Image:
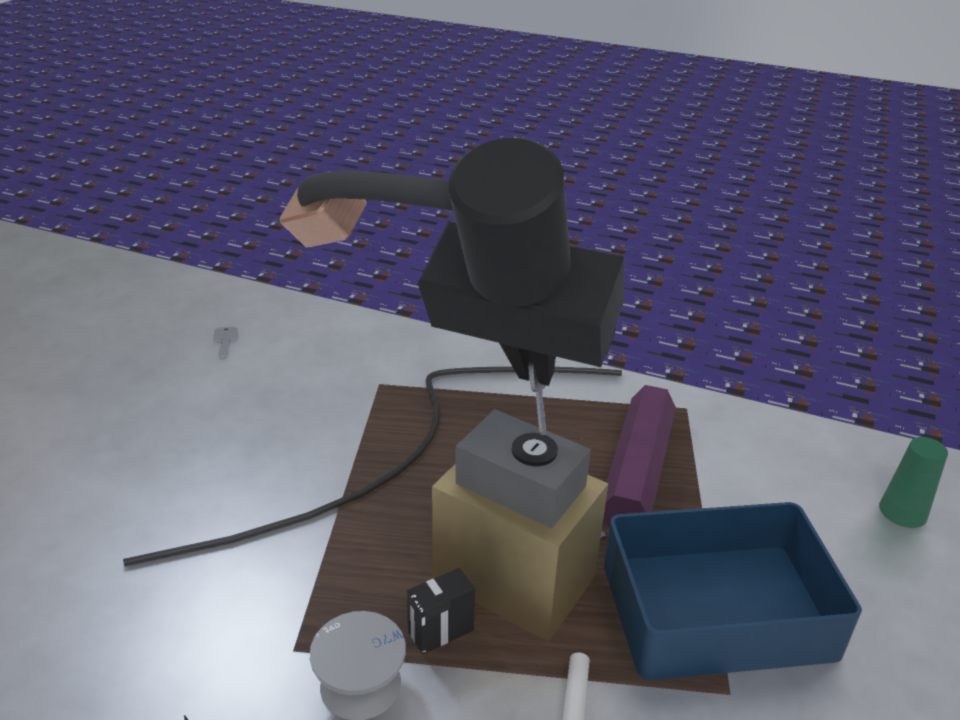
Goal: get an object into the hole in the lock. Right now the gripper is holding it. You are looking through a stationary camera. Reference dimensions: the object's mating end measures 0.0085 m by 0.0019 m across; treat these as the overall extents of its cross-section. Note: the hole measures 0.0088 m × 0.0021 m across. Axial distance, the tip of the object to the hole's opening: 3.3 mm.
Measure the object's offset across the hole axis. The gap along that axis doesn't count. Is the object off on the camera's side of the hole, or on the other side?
the other side

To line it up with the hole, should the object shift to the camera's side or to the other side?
the camera's side

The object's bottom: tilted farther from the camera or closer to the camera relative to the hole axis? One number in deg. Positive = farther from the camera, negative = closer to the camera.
-26

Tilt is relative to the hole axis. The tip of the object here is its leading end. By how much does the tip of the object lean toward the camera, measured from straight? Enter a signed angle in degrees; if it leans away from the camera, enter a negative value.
26°

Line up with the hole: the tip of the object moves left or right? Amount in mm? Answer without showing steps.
left, 4.7 mm

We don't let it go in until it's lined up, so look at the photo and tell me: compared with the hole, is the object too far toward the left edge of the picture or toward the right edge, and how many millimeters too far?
Toward the right edge, 4.7 mm

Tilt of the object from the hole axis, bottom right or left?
right

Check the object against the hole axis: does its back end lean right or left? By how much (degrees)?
left, 10 degrees
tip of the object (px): [543, 434]
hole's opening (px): [534, 447]
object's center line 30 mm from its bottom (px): [539, 386]
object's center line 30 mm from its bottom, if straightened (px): [546, 395]
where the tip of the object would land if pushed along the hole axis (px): [543, 438]
